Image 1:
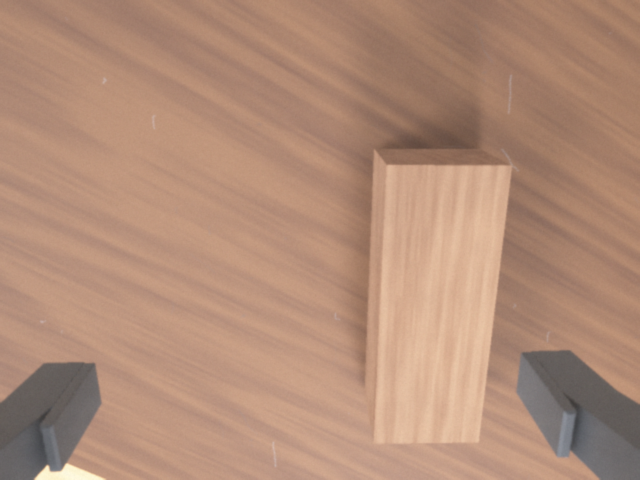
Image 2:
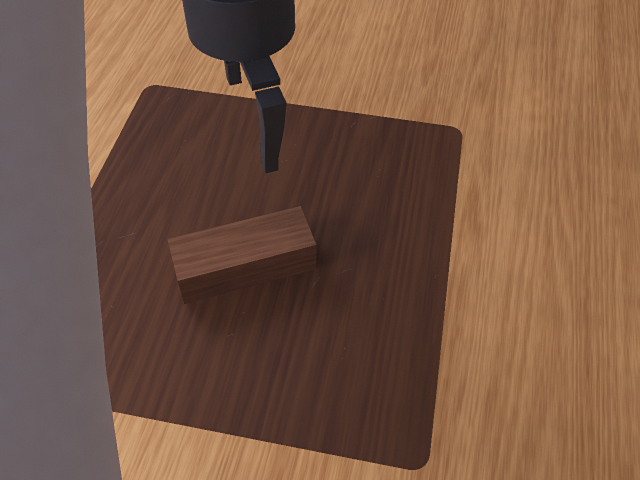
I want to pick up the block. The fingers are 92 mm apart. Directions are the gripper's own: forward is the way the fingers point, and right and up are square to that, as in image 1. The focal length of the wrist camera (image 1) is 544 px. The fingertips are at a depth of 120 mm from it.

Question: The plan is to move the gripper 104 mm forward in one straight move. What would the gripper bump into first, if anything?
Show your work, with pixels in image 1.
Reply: Path of the gripper's tip: (310, 377) to (307, 233)
Height above the table: 121 mm to 17 mm
After 86 mm, a finger hits the block at (433, 233).
Answer: The block
